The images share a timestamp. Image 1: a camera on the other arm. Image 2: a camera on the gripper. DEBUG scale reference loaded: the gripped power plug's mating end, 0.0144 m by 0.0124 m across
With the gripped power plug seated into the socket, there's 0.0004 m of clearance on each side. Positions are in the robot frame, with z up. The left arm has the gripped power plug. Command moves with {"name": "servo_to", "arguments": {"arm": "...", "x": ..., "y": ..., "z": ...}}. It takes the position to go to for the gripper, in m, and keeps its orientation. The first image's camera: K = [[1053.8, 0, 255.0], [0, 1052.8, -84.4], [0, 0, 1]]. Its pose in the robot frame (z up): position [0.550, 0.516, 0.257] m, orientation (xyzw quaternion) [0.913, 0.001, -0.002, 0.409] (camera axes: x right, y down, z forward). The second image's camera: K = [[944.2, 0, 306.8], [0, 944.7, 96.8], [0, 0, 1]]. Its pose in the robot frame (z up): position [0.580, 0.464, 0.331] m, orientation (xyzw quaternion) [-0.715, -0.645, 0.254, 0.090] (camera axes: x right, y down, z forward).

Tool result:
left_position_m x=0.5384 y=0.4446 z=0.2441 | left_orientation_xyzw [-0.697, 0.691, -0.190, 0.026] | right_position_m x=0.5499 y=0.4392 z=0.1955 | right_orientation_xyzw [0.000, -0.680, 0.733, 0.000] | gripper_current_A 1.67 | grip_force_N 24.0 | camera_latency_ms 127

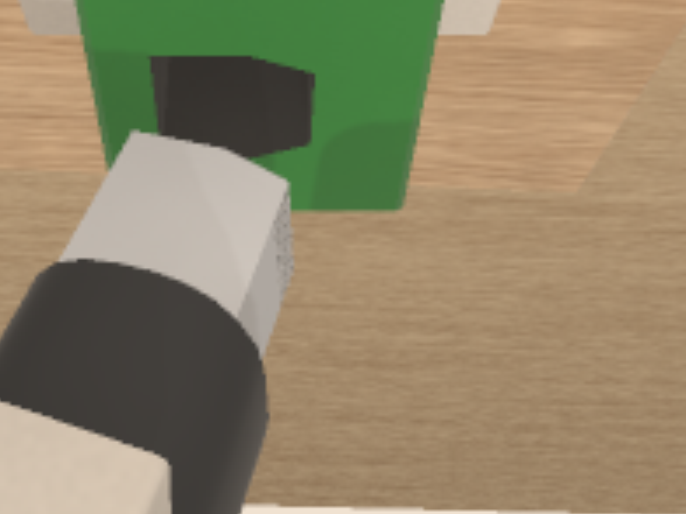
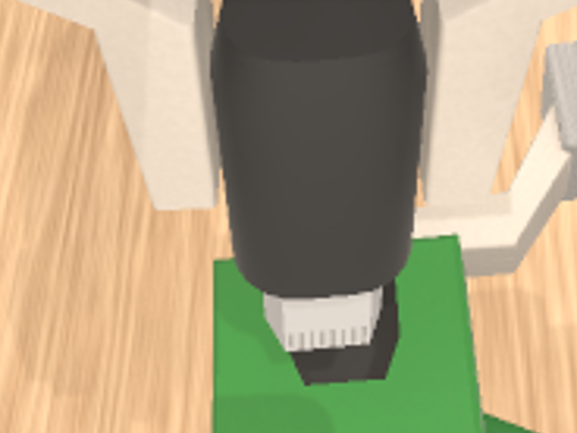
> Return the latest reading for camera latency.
127 ms
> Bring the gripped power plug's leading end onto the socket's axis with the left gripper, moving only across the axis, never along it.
{"name": "servo_to", "arguments": {"arm": "left", "x": 0.5396, "y": 0.4456, "z": 0.2441}}
